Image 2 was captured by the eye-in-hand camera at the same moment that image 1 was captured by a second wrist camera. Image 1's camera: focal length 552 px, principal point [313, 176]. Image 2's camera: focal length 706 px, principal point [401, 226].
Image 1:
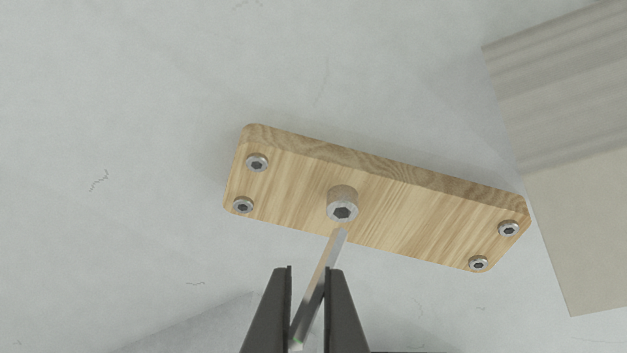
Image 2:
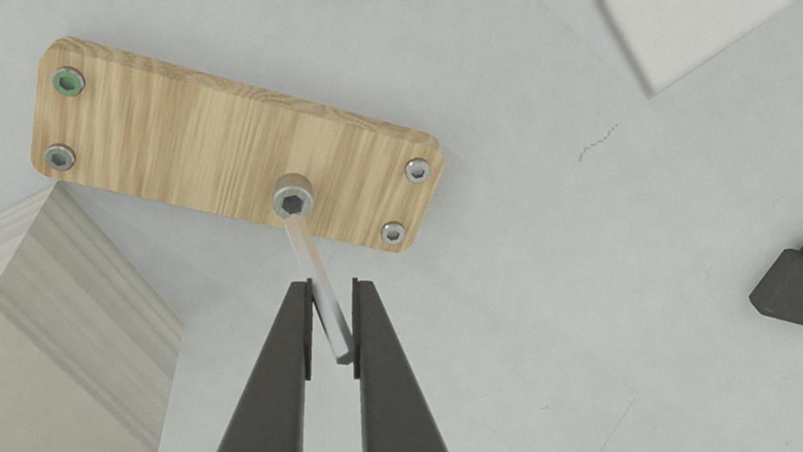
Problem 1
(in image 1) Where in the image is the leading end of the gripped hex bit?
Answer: [340, 232]
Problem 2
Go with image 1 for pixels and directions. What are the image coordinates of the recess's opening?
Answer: [342, 212]
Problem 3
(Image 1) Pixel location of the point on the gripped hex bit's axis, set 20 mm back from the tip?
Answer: [316, 291]
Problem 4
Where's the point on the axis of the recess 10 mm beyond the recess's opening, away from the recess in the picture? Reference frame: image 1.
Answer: [341, 244]
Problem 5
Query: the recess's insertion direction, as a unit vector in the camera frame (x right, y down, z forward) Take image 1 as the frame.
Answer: [0.05, -0.69, 0.72]
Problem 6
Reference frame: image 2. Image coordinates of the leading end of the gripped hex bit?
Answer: [293, 221]
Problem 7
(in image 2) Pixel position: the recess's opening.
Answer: [292, 204]
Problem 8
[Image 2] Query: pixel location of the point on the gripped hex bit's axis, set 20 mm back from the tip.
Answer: [322, 293]
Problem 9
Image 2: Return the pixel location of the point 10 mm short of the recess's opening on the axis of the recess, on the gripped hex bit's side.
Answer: [292, 231]
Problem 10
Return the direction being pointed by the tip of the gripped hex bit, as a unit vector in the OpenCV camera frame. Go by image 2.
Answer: [-0.36, -0.64, 0.68]
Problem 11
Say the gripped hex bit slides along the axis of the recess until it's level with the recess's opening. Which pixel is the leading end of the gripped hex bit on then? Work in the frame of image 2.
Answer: [293, 204]
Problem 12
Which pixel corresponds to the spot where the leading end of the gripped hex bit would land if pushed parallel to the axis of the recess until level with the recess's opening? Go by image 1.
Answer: [341, 212]
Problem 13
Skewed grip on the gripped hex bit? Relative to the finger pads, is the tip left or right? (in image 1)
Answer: Right
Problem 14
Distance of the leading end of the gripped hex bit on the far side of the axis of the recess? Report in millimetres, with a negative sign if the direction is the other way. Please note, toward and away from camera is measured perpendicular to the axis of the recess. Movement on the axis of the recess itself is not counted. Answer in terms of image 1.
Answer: 0.0
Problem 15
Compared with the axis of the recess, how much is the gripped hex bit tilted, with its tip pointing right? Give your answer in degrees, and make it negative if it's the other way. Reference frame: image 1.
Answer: 14.3
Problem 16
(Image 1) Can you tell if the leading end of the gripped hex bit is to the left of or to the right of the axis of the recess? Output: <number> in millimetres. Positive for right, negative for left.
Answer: -0.2
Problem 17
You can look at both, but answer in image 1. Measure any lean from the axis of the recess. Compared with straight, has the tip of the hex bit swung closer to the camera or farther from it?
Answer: farther
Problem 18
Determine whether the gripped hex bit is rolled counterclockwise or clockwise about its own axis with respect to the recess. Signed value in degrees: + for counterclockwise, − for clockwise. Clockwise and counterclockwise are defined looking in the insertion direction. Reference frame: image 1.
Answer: 17.1
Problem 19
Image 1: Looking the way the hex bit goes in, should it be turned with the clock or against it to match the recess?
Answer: With it
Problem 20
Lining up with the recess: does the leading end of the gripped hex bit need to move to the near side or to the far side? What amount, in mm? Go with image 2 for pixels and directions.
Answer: 0.0 mm
